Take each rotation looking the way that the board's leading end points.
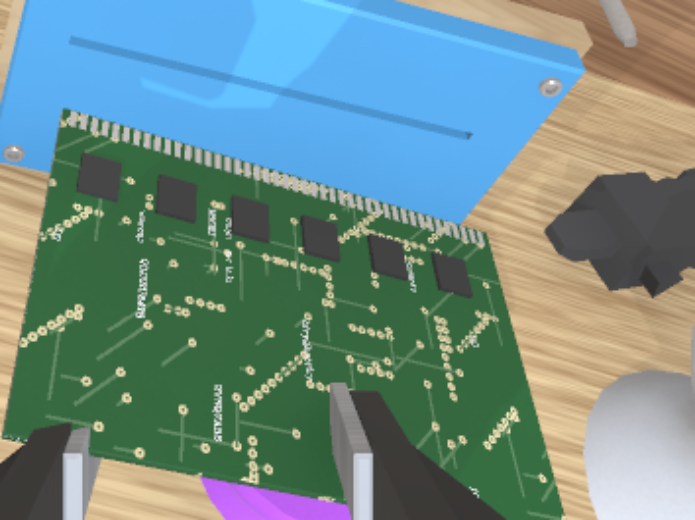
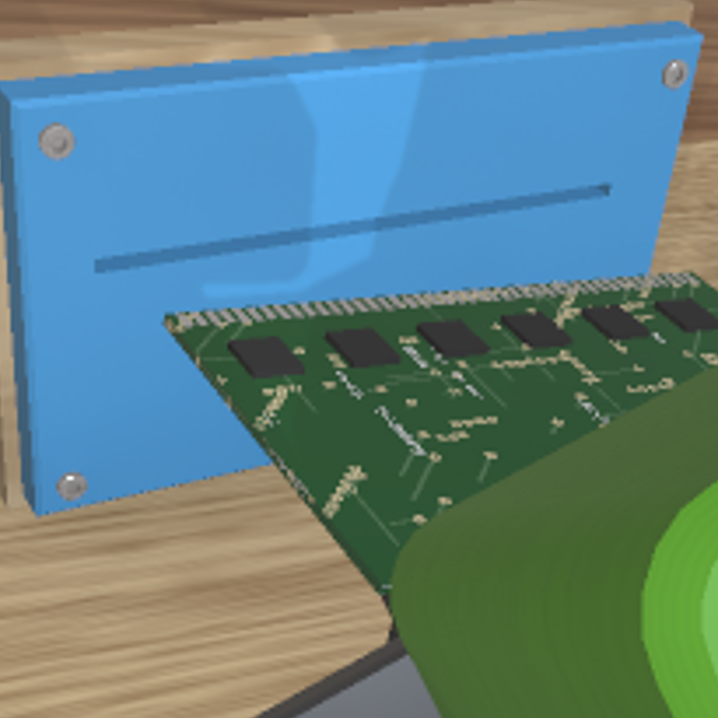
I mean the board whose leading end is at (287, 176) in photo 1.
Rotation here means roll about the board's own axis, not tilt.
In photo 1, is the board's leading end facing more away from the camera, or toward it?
away
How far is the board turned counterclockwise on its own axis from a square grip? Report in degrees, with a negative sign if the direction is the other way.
-24
